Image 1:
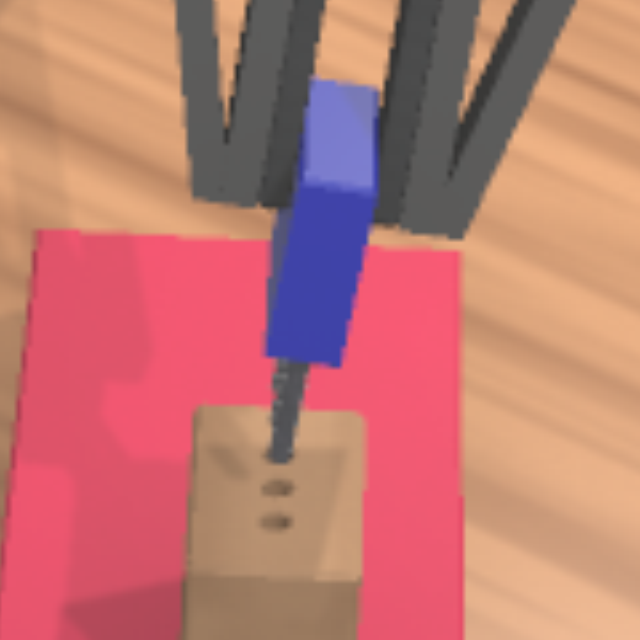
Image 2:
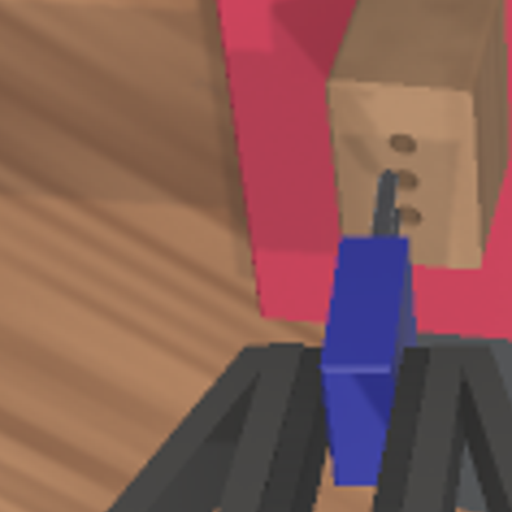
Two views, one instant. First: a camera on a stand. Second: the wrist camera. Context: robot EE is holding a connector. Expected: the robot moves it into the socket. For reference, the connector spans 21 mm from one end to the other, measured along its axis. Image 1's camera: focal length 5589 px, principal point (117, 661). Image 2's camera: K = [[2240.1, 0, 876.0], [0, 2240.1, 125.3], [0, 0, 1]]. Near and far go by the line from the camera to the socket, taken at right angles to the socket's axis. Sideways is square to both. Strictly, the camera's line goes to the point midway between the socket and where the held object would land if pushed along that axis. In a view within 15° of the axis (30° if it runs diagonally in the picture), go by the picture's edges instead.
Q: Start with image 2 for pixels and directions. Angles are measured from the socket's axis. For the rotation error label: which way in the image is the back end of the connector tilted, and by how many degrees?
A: Right, 7°
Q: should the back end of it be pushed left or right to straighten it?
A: left
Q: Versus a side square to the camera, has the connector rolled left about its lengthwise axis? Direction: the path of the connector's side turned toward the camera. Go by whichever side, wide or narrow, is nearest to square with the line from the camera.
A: Yes
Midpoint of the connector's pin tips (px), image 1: (280, 423)
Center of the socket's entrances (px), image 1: (276, 486)
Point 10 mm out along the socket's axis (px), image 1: (284, 347)
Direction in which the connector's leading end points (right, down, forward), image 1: [-0.15, 0.78, 0.60]
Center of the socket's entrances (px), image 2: (404, 181)
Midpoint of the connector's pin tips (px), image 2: (392, 213)
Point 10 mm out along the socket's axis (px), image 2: (374, 276)
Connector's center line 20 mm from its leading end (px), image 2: (363, 423)
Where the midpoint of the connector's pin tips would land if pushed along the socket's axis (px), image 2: (404, 175)
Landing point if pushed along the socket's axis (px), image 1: (277, 480)
